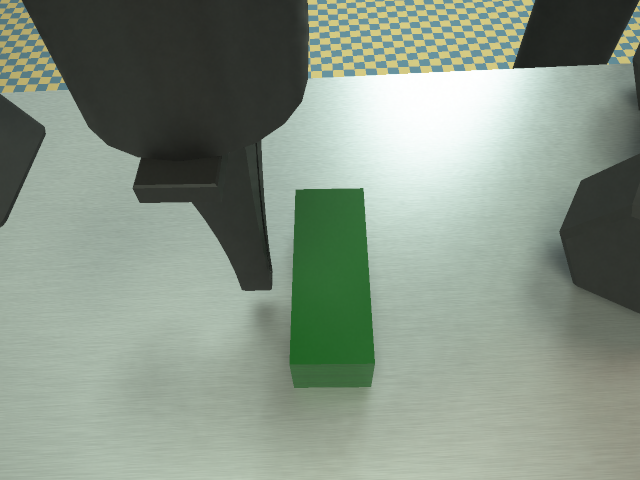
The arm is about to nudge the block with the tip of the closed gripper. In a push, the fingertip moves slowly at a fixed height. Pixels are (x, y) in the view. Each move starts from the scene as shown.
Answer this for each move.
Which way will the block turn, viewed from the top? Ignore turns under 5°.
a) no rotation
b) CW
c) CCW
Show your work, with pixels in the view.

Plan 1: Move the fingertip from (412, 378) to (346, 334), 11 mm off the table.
Center of mass: (330, 282)
Looking along the push, its line passes 15 mm left of the center of mass.
Pushing on the left turns it clockwise.
Answer: b

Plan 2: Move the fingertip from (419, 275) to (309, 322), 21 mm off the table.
Center of mass: (330, 282)
Looking along the push, its line passes 18 mm left of the center of mass.
Pushing on the left turns it clockwise.
Answer: b

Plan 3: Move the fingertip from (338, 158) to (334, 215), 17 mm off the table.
Center of mass: (330, 282)
The line of the push goes through the center of mass.
That leaves almost no lever to turn it.
Answer: a
